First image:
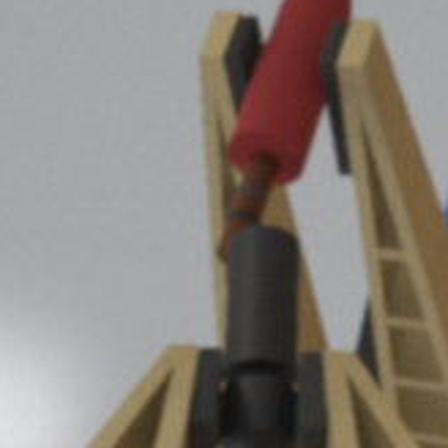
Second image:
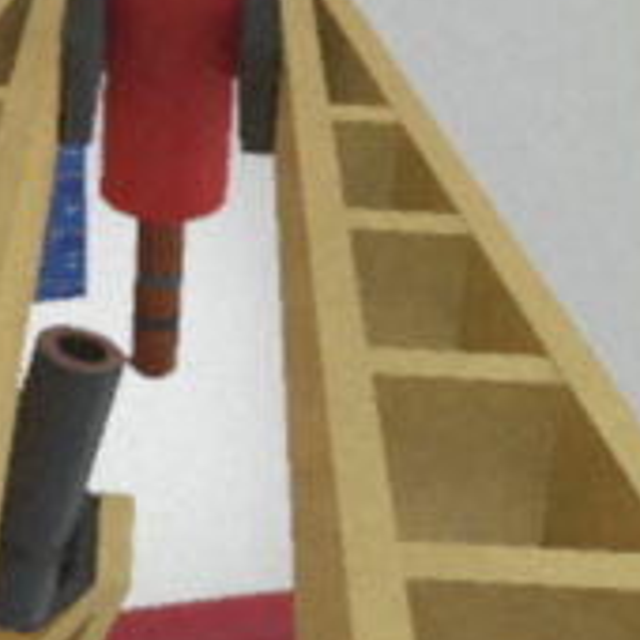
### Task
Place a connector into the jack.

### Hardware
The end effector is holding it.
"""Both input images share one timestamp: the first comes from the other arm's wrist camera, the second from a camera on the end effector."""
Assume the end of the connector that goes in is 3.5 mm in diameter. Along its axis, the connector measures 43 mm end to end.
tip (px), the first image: x=230, y=260
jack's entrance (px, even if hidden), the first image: x=264, y=246
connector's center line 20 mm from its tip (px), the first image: x=279, y=118
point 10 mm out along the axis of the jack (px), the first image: x=267, y=165
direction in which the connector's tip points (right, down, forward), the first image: [-0.26, 0.84, -0.48]
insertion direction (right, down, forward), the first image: [-0.03, 0.88, -0.48]
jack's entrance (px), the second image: x=81, y=349
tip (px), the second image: x=153, y=371
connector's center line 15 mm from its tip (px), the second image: x=163, y=179
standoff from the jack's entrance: 3 mm
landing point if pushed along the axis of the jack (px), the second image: x=141, y=406
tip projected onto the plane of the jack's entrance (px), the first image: x=228, y=283
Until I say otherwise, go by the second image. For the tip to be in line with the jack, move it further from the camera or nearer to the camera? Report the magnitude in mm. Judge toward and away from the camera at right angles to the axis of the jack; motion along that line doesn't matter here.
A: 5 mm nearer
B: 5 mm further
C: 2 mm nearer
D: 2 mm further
B
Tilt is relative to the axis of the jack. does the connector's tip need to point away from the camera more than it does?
no
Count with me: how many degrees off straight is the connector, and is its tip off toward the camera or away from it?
5 degrees, away from the camera.
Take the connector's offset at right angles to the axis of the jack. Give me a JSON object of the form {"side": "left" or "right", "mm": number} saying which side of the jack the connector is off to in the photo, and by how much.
{"side": "right", "mm": 5}
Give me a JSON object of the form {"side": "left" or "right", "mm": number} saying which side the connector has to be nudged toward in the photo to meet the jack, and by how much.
{"side": "left", "mm": 5}
